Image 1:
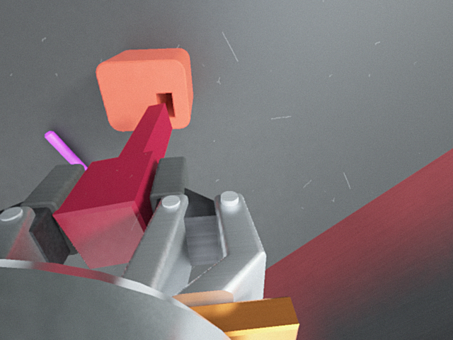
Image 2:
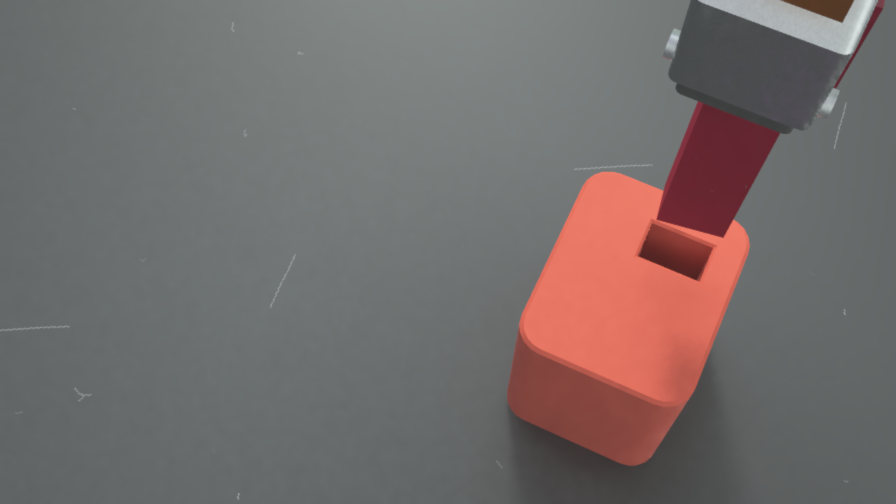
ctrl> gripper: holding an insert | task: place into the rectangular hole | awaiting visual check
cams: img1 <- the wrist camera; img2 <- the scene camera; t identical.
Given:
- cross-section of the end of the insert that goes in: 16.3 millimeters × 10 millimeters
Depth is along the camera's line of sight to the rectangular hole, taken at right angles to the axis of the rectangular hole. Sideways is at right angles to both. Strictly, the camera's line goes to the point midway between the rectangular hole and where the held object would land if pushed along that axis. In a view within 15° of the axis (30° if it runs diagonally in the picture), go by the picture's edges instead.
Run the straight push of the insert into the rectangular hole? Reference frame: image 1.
No. Turn the insert 8° clockwise, as seen from its back end. Then guide it straight in.
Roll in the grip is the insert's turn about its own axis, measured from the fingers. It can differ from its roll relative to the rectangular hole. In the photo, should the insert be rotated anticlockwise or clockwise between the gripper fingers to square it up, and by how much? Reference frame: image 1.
It should be rotated 8° clockwise between the fingers.
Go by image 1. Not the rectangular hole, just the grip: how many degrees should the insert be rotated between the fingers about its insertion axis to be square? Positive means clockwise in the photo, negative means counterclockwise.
8°
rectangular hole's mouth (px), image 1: [165, 105]
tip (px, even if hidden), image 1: [161, 116]
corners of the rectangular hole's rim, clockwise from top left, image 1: [155, 93], [171, 92], [174, 117], [159, 118]
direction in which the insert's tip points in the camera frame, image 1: [-0.06, -0.53, 0.85]
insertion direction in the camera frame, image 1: [-0.07, -0.52, 0.85]
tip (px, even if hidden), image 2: [693, 212]
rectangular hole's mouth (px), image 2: [676, 250]
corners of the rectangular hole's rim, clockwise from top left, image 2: [652, 221], [713, 246], [700, 280], [637, 255]
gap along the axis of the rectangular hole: 21.4 mm
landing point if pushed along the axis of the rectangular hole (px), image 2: [676, 250]
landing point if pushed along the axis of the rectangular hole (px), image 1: [165, 105]
